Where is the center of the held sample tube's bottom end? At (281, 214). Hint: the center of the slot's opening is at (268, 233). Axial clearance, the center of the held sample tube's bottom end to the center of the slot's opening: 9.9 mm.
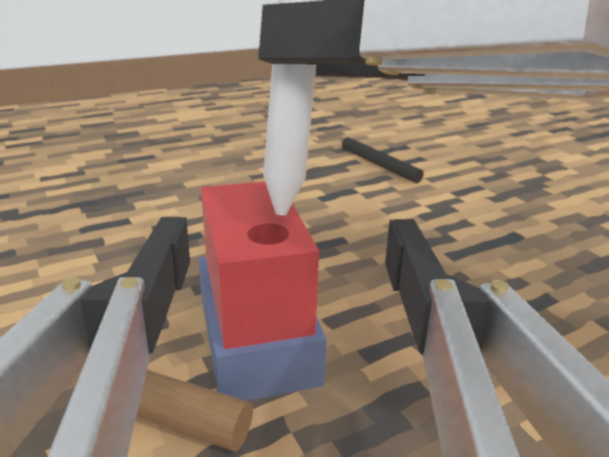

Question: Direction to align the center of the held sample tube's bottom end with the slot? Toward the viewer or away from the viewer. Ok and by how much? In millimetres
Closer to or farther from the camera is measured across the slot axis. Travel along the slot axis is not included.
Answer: 2.6 mm away
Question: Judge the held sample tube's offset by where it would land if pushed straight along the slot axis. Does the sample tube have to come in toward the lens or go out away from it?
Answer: out
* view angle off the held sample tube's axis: 83 degrees
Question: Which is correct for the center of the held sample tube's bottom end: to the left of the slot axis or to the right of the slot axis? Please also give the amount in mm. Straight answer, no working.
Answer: 4.9 mm right
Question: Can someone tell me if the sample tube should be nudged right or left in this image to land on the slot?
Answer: It should be nudged left.
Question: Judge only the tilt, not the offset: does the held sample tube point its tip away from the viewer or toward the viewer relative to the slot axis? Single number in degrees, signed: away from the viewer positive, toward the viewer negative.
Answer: -21
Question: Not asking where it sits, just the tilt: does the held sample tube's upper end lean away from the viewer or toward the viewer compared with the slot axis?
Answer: away
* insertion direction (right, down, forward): [-0.02, 0.87, 0.49]
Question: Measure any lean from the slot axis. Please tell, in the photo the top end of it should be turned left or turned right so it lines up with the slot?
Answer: left
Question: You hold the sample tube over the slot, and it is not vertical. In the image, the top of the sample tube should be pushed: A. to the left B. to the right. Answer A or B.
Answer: A
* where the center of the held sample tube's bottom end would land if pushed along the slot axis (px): (280, 237)
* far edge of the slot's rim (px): (268, 223)
